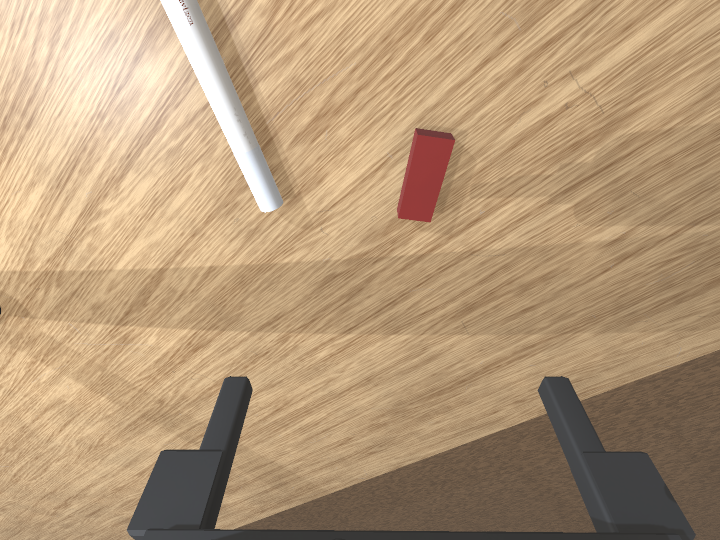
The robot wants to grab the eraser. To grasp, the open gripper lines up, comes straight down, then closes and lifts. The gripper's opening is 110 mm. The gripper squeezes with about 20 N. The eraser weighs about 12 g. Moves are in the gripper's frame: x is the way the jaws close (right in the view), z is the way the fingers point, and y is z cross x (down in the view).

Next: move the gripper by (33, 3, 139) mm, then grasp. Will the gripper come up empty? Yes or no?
No
